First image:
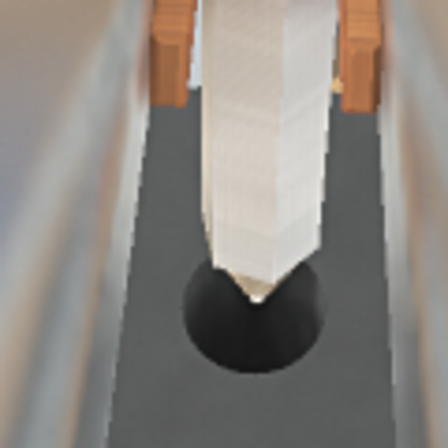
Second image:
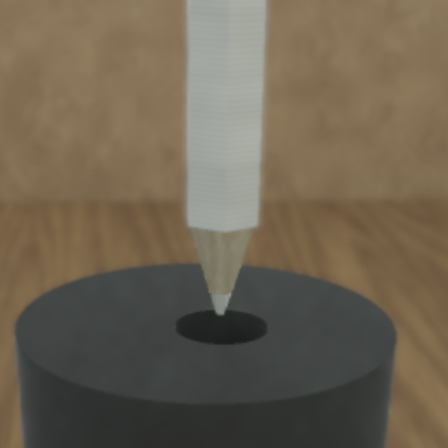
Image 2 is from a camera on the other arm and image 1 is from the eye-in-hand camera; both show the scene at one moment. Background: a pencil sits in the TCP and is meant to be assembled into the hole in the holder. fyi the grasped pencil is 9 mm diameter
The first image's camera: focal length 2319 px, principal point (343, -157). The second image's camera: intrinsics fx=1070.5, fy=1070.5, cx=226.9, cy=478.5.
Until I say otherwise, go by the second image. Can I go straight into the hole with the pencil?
Yes. It's lined up and straight, so slide it straight in.

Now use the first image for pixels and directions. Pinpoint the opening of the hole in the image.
(254, 307)

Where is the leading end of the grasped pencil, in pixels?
(257, 297)

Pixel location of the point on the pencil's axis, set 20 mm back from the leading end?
(262, 169)

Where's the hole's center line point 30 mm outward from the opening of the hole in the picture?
(261, 106)

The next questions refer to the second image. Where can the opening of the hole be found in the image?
(221, 326)

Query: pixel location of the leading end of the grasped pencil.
(220, 313)

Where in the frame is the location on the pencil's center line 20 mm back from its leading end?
(223, 139)

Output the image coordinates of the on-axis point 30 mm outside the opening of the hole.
(227, 58)

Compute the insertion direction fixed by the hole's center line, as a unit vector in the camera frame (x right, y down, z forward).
[-0.02, 0.87, 0.49]

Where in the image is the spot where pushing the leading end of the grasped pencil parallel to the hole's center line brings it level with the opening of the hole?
(219, 326)

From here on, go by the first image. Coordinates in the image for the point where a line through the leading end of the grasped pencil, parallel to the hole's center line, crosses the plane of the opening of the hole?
(257, 307)
